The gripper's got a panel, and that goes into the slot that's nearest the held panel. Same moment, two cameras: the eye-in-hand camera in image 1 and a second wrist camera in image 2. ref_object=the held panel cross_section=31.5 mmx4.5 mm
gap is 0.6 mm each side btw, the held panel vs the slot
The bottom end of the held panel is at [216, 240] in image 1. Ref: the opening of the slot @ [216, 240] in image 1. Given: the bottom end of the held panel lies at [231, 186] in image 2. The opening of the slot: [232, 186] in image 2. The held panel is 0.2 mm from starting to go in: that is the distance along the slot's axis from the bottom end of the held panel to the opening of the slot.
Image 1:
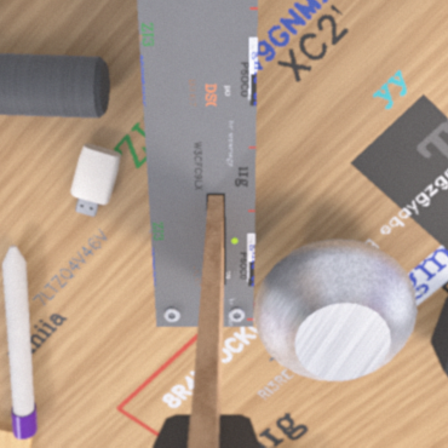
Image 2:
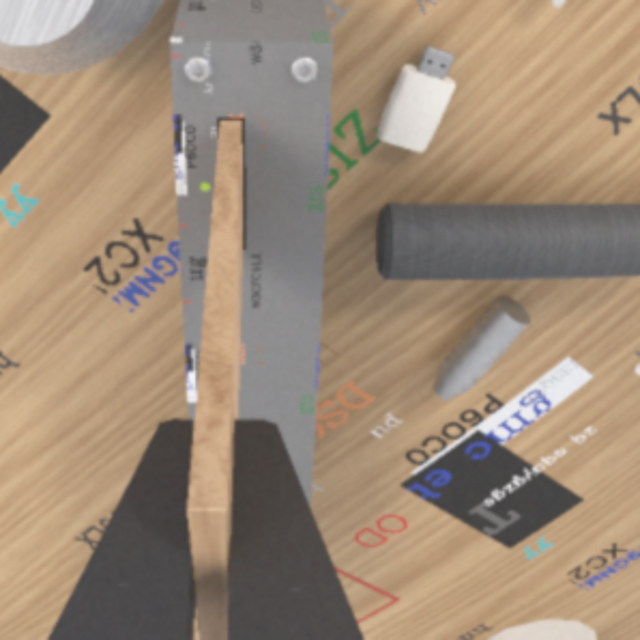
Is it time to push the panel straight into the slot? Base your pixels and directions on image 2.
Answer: Yes. It's lined up and straight, so guide it straight in.
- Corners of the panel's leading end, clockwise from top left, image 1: [208, 195], [223, 195], [223, 283], [210, 283]
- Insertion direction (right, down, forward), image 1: [0.00, -0.38, 0.93]
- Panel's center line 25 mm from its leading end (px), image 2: [228, 253]
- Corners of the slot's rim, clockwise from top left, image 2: [217, 116], [245, 116], [245, 250], [220, 249]
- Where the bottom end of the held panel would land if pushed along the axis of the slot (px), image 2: [232, 186]
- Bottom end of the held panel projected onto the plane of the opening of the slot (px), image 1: [216, 240]
